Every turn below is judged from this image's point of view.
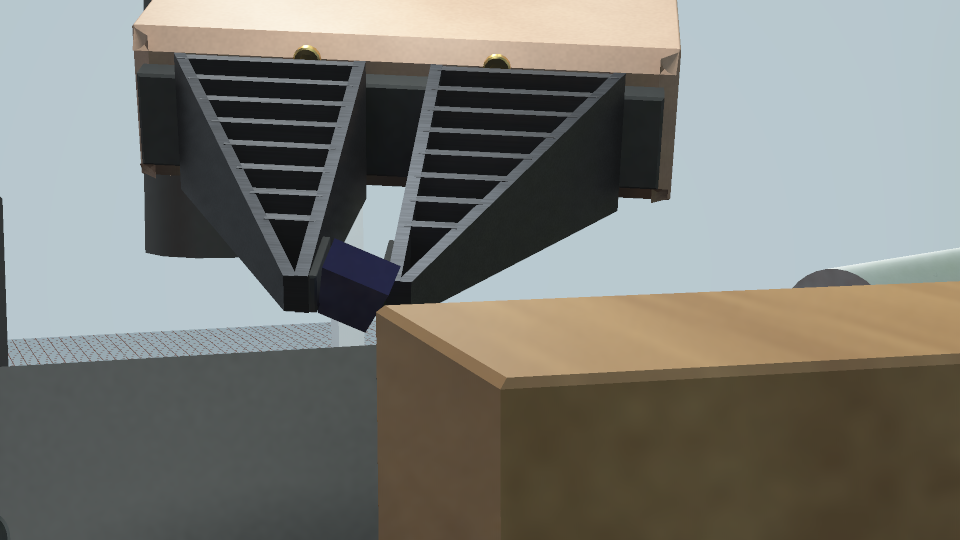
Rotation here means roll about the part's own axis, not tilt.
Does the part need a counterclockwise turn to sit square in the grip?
Yes

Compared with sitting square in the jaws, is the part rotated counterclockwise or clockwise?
Clockwise
